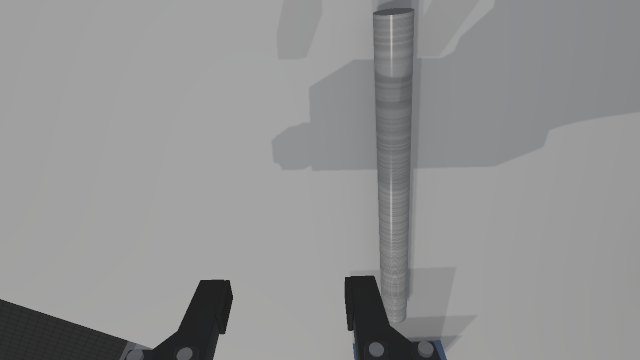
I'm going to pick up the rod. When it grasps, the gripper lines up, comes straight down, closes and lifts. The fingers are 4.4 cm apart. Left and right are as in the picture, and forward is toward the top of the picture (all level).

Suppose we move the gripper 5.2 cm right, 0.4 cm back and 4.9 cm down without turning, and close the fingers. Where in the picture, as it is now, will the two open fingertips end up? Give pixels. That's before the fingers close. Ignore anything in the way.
(352, 217) and (438, 215)

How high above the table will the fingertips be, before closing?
2.5 cm

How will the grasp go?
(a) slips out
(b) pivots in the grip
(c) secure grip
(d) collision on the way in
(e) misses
e

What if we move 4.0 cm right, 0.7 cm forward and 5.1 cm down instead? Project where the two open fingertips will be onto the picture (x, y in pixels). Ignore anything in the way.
(329, 198) and (416, 196)

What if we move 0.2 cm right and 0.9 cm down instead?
(240, 270) and (347, 267)

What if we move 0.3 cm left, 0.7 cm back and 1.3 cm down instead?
(232, 277) and (334, 274)
